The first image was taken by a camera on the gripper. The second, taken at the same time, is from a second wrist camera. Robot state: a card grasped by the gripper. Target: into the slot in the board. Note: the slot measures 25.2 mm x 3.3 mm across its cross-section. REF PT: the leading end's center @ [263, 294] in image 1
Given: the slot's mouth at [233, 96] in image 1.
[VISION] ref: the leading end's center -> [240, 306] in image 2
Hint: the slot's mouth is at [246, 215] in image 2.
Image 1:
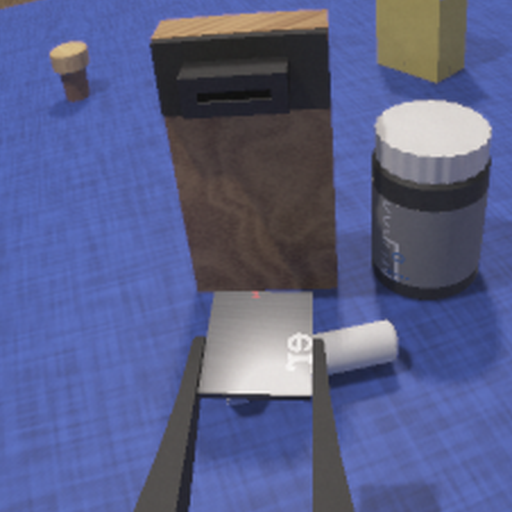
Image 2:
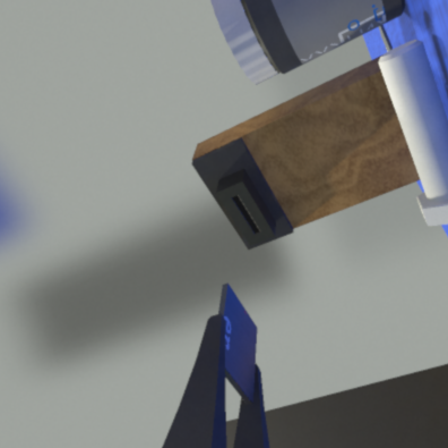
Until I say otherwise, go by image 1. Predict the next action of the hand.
Turn the card 3 deg counterclockwise, as seen from its rear end. Shift the card 16.6 mm left and 8.7 mm toward the camera. Then guide it straight in.

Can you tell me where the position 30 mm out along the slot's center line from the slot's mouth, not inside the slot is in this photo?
[223, 140]

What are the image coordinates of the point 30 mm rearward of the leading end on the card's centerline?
[255, 390]

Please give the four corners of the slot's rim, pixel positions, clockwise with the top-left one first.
[196, 94], [270, 89], [270, 98], [197, 102]

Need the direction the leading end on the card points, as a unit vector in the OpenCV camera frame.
[0.02, -0.58, 0.81]

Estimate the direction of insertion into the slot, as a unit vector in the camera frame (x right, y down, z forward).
[0.01, -0.58, 0.82]

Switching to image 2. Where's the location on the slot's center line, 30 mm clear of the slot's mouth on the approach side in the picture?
[242, 250]

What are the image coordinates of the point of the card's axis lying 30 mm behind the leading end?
[233, 377]

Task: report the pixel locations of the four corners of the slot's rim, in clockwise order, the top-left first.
[231, 197], [237, 195], [260, 231], [254, 234]

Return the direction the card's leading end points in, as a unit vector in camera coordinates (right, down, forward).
[0.03, -0.62, 0.79]

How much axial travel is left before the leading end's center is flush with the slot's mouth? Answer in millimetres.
85.1 mm

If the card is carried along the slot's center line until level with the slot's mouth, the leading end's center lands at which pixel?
[254, 185]

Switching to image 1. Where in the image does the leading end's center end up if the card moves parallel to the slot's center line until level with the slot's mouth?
[277, 125]
